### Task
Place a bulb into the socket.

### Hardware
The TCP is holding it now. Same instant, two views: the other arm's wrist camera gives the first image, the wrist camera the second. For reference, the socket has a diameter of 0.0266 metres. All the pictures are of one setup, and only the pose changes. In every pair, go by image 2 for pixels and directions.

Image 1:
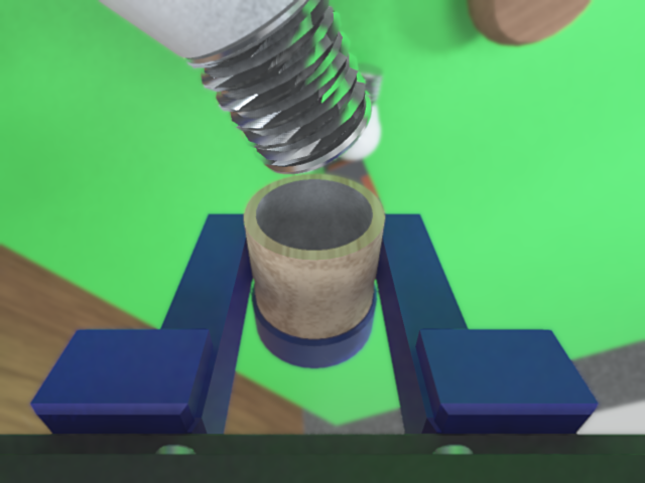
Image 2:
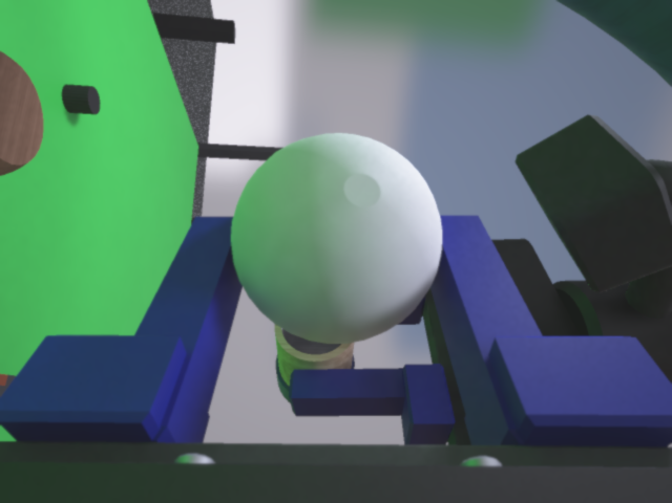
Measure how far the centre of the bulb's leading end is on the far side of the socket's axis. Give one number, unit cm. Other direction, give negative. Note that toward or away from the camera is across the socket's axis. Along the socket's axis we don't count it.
0.0
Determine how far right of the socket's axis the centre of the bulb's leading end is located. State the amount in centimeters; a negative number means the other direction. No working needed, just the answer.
-0.4
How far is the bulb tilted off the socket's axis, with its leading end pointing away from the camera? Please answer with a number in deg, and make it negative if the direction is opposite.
25.8
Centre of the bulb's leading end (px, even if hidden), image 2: (305, 295)
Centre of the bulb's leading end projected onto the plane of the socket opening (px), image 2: (306, 324)

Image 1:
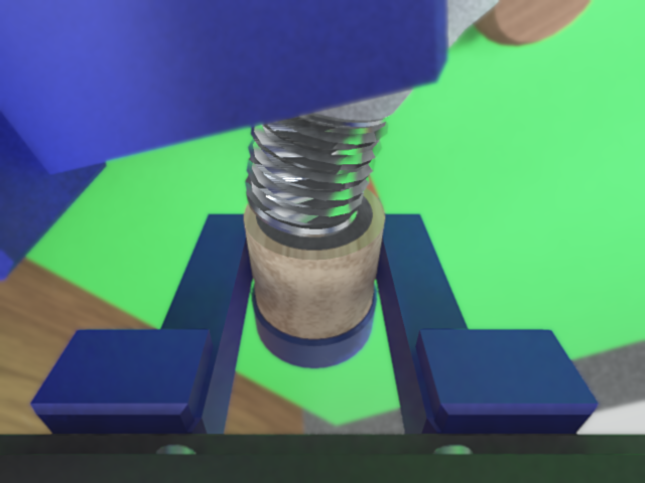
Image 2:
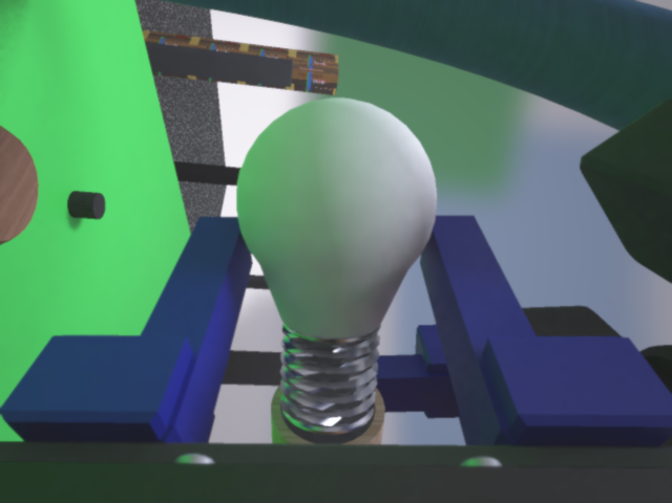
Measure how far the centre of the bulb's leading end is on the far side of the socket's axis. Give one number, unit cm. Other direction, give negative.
-0.3
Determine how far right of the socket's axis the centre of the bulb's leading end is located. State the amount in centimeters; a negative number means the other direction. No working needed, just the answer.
0.0
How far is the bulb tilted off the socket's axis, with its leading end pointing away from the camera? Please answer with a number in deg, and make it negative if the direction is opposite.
-11.8
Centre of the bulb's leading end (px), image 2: (327, 405)
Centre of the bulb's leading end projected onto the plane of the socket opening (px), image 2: (327, 412)
